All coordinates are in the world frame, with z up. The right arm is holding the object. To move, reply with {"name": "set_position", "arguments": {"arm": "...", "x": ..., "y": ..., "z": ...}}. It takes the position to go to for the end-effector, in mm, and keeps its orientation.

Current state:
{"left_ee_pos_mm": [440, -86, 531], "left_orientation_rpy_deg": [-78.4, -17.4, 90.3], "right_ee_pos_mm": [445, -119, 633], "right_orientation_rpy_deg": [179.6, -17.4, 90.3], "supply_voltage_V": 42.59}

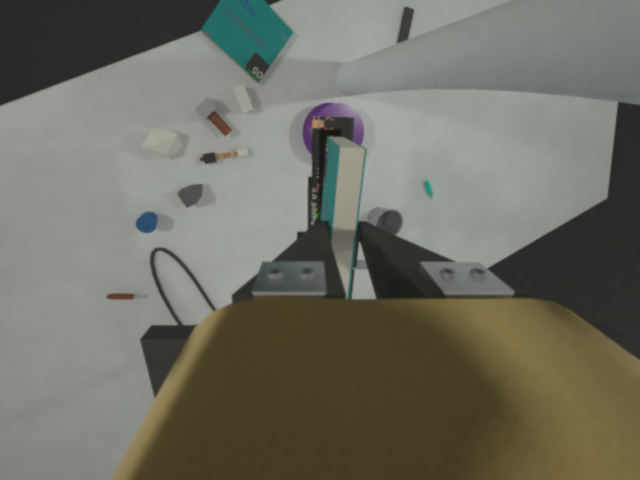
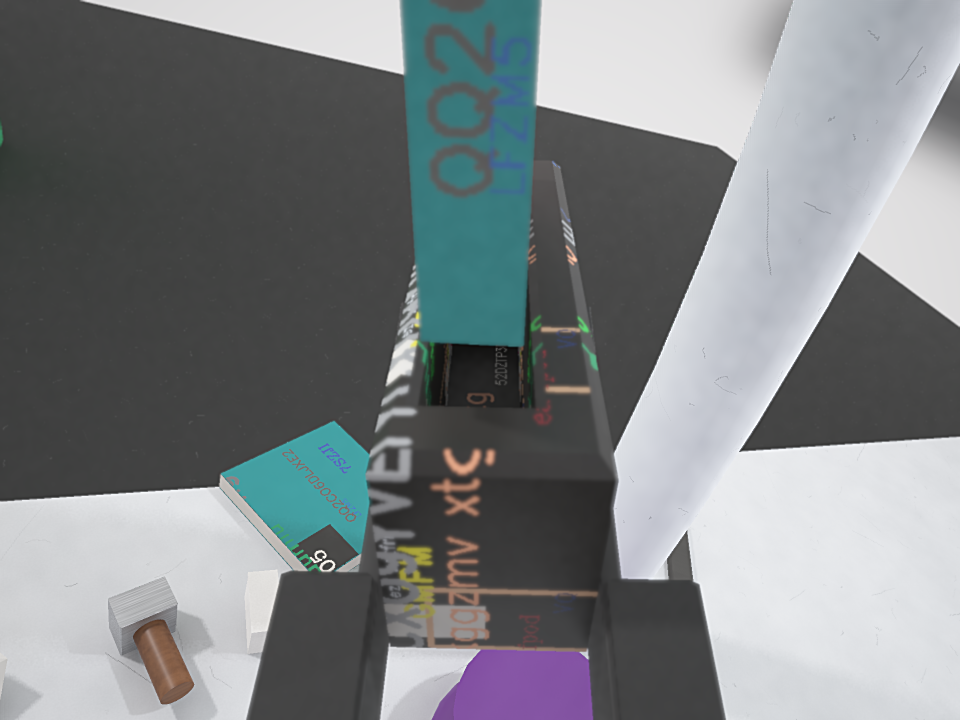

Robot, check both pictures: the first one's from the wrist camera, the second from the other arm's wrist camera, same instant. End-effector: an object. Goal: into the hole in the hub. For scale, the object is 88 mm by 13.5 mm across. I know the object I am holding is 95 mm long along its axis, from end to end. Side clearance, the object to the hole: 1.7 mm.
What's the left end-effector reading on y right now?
-86
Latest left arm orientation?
[-78.4, -17.4, 90.3]
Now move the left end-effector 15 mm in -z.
{"name": "set_position", "arguments": {"arm": "left", "x": 440, "y": -86, "z": 516}}
